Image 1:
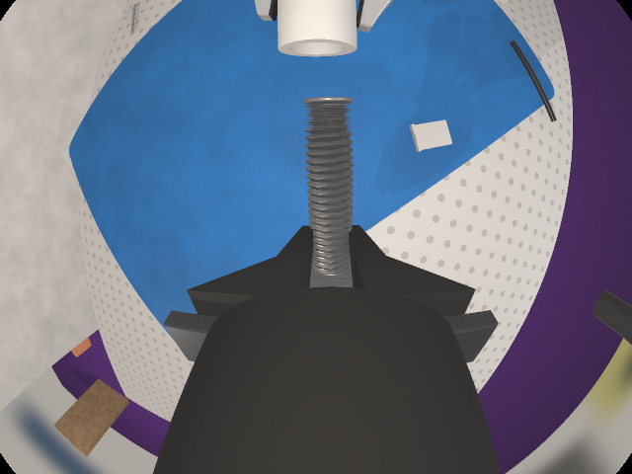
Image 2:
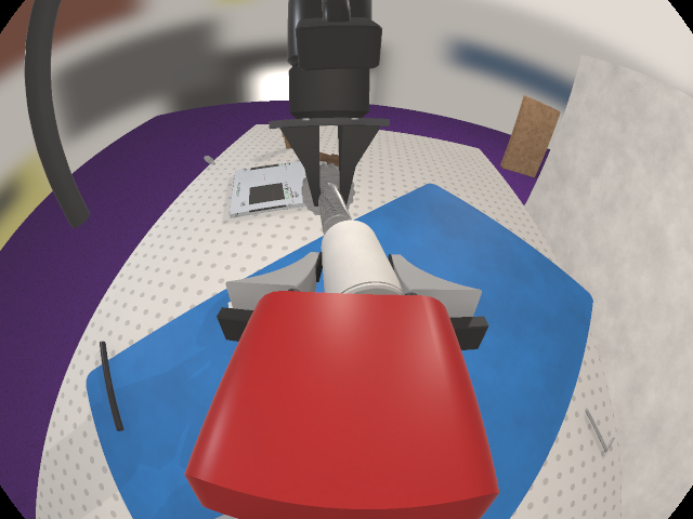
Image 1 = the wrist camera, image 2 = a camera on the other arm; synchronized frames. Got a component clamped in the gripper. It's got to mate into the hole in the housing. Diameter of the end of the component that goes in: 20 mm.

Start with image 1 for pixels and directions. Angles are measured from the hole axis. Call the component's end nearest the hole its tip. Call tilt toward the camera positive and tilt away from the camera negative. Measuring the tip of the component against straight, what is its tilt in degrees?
-2°
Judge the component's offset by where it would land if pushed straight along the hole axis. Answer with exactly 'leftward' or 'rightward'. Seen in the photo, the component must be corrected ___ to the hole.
leftward
